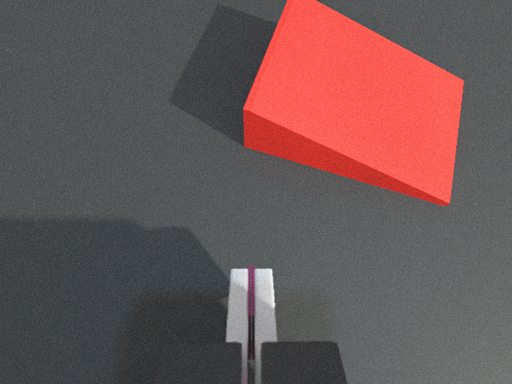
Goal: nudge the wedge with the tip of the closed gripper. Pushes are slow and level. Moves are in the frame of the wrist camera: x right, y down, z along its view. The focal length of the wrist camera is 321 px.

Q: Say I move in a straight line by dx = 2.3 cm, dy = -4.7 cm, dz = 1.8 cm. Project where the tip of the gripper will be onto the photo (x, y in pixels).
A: (322, 129)

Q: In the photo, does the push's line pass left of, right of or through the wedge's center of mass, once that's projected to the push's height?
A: Through it

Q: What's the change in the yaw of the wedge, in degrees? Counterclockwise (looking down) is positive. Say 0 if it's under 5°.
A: 0

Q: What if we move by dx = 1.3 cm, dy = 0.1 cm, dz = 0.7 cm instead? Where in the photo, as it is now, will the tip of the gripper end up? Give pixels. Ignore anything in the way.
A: (295, 286)

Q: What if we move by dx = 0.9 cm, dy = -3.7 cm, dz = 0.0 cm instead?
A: (283, 151)
